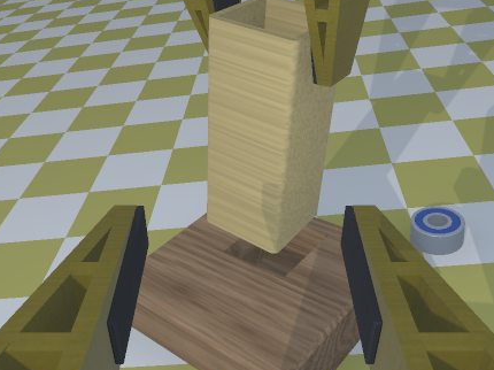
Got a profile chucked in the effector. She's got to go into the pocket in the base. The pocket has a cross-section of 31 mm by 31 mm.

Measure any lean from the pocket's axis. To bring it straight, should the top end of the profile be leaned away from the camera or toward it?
Lean it 3 degrees away from the camera.
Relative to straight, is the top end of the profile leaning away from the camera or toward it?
It leans 3 degrees toward the camera.
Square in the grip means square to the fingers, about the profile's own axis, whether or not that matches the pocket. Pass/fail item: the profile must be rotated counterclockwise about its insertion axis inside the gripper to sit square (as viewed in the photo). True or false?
False
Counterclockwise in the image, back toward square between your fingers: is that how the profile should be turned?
No
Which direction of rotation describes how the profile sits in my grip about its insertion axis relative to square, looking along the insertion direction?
Counterclockwise
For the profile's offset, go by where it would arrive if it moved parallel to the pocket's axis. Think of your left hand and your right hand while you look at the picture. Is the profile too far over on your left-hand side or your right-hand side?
It's too far over on the left-hand side.
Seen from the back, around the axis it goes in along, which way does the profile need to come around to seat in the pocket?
Clockwise
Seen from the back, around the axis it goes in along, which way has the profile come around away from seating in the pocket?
Counterclockwise
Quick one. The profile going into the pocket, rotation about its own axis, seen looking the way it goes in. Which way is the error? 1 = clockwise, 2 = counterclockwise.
2
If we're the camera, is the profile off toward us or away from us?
toward us
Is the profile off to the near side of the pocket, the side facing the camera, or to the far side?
near
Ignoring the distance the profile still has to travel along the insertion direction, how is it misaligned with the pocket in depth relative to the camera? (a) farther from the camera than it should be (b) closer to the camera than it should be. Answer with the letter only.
b
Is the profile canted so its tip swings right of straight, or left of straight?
Left
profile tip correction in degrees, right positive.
11
